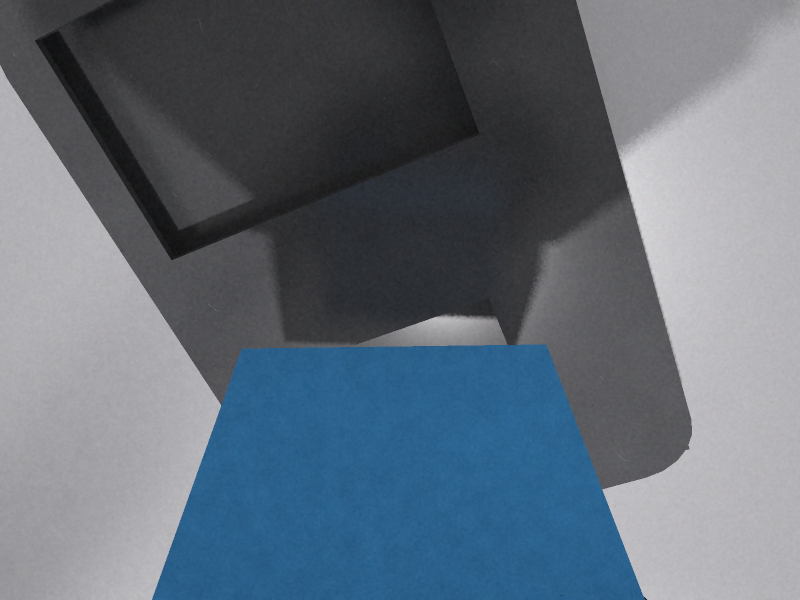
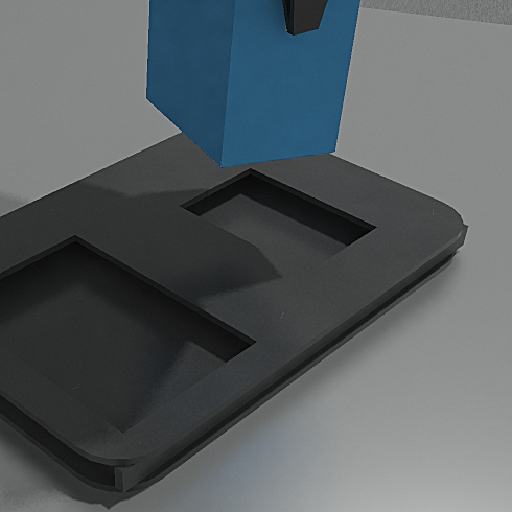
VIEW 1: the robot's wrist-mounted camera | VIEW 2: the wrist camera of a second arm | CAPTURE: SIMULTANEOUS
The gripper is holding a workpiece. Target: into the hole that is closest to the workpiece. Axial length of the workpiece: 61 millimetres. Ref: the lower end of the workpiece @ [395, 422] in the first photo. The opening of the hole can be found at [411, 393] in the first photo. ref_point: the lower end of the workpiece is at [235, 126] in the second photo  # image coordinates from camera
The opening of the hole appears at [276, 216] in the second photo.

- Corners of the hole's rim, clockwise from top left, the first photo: [284, 369], [488, 298], [536, 418], [346, 474]
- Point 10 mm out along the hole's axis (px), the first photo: [410, 417]
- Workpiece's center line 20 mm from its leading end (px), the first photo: [396, 503]
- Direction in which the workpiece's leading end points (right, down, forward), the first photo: [-0.02, -0.50, 0.87]
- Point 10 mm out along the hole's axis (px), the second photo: [279, 189]
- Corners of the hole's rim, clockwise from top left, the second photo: [178, 205], [250, 168], [377, 227], [307, 272]
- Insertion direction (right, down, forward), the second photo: [-0.01, 0.74, 0.68]
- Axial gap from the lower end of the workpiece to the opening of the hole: 37 mm
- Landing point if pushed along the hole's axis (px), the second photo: [228, 230]
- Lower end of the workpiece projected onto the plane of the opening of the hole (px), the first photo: [403, 329]
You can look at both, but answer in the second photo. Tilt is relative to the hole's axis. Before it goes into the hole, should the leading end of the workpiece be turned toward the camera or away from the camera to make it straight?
away
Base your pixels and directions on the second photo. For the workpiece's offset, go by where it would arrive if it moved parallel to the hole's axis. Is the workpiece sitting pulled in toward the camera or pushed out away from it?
Pulled in toward the camera, 11 mm.
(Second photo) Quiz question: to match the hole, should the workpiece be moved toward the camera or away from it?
Away from it
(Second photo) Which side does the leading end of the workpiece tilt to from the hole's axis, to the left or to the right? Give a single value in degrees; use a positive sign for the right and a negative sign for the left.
-1
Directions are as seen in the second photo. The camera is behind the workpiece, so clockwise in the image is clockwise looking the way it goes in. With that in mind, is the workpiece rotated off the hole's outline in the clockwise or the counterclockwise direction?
It's rotated off in the clockwise direction.
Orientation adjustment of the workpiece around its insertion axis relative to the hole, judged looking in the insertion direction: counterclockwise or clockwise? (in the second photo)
counterclockwise
